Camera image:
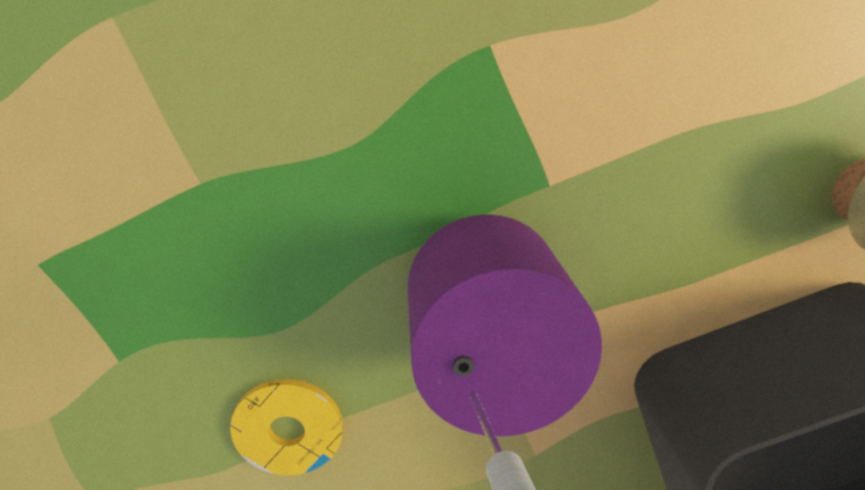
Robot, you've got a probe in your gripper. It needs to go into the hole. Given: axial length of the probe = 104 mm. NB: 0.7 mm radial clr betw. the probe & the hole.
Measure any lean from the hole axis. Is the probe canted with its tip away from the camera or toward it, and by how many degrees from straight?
Tip away from the camera, 8°
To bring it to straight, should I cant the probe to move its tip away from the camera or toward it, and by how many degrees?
Tip toward the camera, 8°
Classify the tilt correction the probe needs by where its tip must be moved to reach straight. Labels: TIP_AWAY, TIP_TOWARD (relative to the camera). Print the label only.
TIP_TOWARD
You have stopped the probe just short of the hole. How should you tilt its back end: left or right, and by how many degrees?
Left, 5°
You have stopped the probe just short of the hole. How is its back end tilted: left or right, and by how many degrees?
Right, 5°
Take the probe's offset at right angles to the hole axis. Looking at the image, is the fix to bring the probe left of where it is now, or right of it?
The fix is to bring it left.
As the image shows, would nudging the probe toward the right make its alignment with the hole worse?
Yes
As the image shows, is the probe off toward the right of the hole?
Yes
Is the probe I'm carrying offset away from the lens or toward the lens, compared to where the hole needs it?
It's offset toward the lens.
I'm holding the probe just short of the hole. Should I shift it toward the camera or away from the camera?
I should shift it away from the camera.
